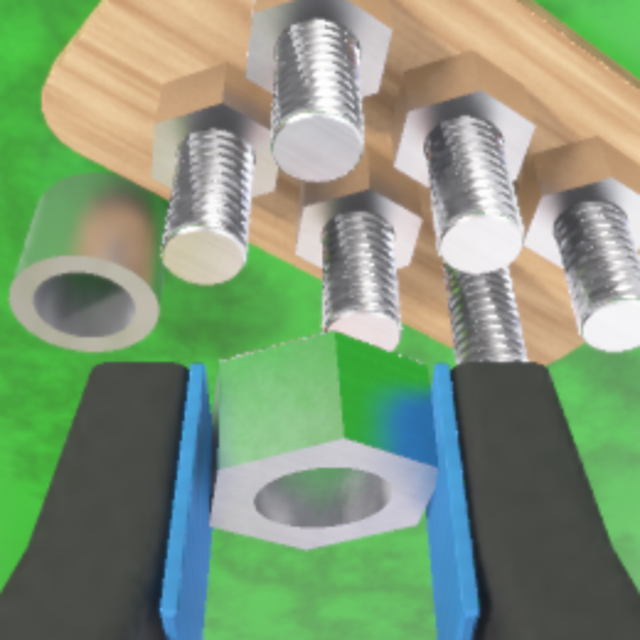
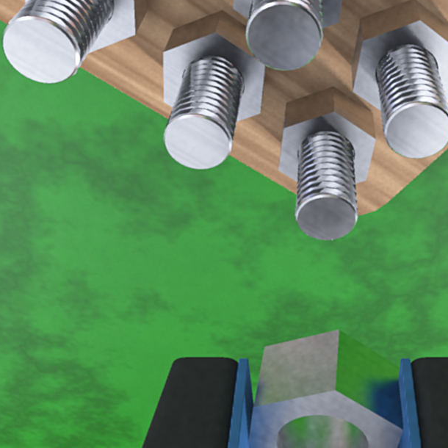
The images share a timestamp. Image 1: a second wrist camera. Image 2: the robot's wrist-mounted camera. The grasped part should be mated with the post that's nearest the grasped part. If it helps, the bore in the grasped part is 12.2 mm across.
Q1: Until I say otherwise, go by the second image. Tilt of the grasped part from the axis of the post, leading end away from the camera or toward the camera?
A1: Away
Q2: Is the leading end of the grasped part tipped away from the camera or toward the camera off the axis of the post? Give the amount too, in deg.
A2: Away, 6 degrees
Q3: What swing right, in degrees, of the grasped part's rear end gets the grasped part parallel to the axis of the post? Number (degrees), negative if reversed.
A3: +4
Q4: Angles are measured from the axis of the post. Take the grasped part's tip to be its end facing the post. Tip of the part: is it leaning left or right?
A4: Right.
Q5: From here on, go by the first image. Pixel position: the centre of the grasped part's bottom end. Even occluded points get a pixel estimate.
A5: [316, 391]
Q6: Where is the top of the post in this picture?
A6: [317, 149]
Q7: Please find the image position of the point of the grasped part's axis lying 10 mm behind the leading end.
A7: [323, 496]
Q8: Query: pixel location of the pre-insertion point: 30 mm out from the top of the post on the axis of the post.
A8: [316, 352]
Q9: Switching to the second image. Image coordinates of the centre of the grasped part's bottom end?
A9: [327, 381]
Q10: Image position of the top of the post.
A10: [326, 219]
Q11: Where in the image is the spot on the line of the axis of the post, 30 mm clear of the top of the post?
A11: [326, 354]
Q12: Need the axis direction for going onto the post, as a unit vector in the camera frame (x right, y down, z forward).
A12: [0.00, -0.61, 0.79]
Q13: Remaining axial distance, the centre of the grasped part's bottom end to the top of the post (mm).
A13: 34.5 mm
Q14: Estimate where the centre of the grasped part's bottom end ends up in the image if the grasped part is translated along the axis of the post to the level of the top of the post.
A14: [326, 219]
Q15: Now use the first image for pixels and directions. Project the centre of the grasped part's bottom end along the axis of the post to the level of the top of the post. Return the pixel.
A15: [317, 149]
